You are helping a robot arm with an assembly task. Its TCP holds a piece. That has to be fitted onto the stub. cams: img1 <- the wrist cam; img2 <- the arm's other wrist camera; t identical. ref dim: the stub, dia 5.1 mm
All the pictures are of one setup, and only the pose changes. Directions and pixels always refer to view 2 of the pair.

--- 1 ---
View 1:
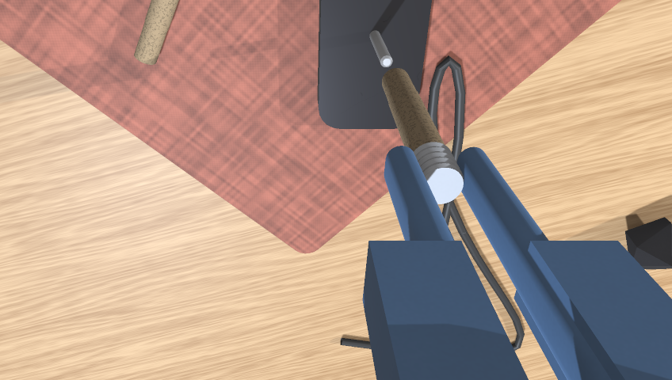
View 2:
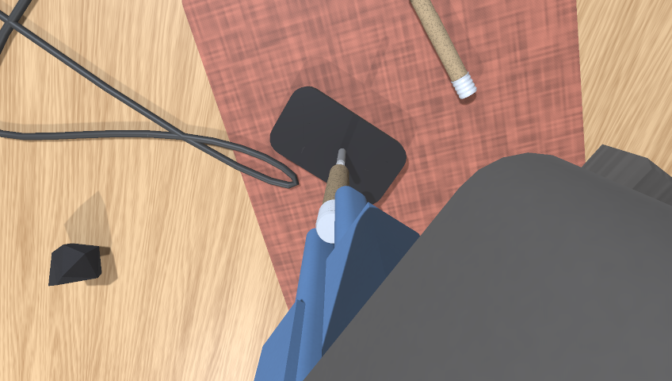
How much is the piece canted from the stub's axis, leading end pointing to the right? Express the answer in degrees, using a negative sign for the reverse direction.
0
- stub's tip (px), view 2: (340, 164)
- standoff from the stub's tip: 20.9 mm

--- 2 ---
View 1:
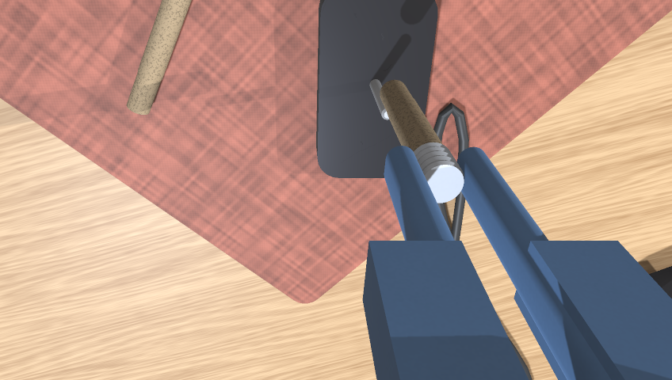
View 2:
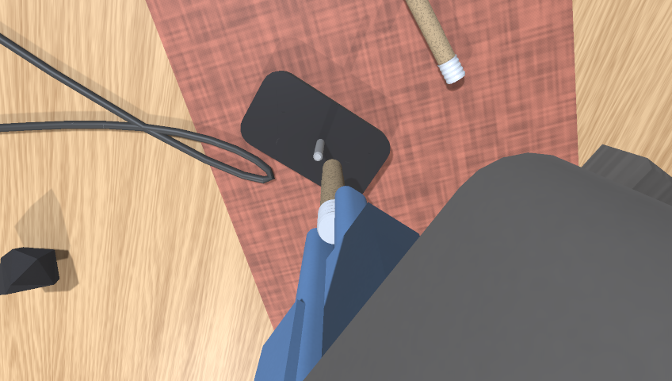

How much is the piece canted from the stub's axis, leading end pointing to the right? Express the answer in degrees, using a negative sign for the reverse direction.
-1
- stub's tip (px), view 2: (317, 157)
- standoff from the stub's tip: 2.1 mm

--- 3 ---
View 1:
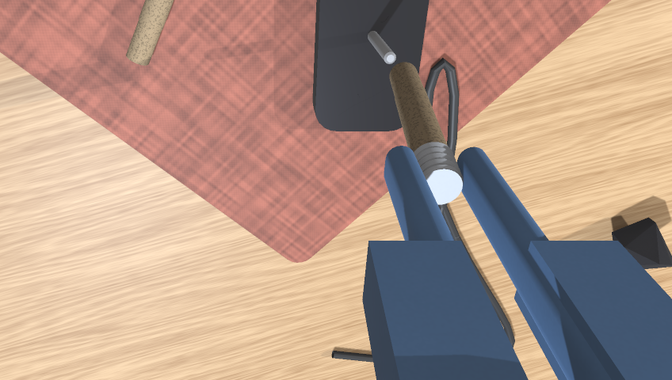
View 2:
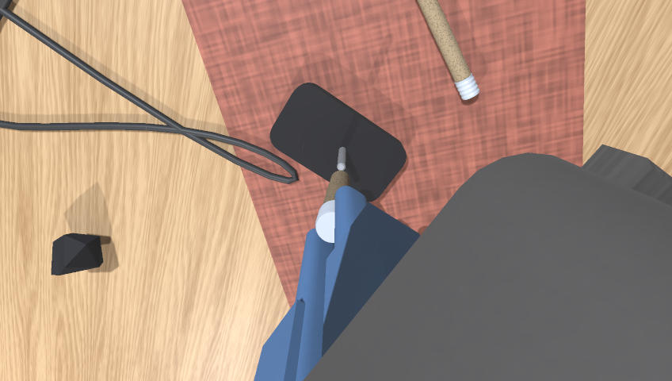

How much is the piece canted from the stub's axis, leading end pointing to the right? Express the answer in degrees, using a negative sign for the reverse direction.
1
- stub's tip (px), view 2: (341, 167)
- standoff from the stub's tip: 21.5 mm

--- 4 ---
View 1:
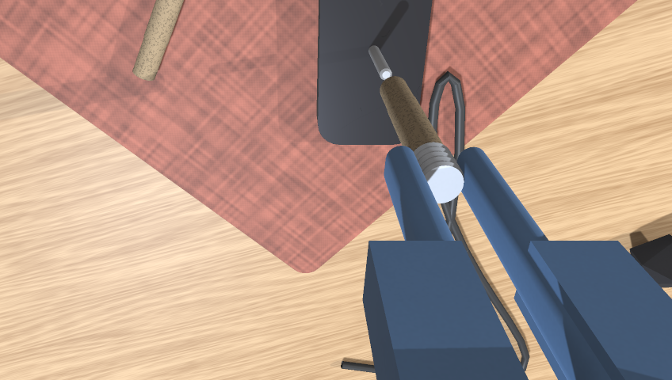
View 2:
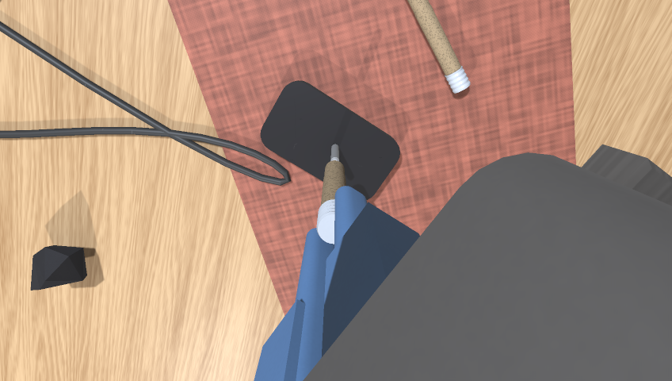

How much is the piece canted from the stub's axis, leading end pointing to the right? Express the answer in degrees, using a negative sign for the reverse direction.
0
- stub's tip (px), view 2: (335, 161)
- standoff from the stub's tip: 17.1 mm

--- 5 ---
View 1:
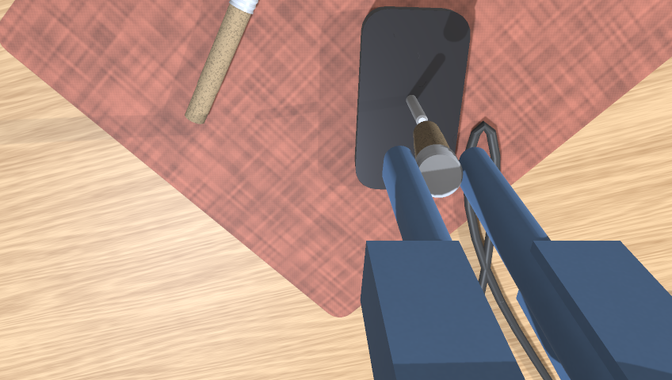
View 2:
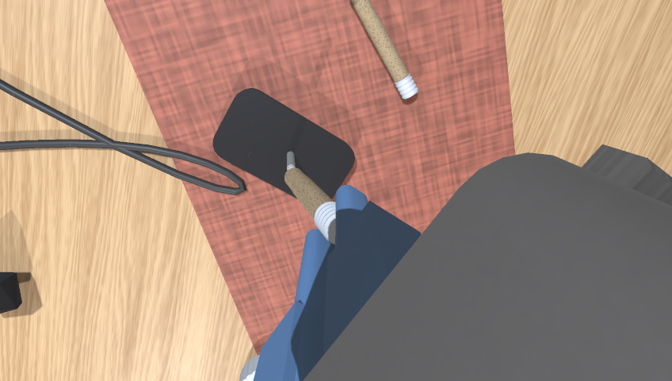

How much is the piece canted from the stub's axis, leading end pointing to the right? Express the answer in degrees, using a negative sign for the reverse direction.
-12
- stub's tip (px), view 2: (291, 169)
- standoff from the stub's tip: 19.7 mm
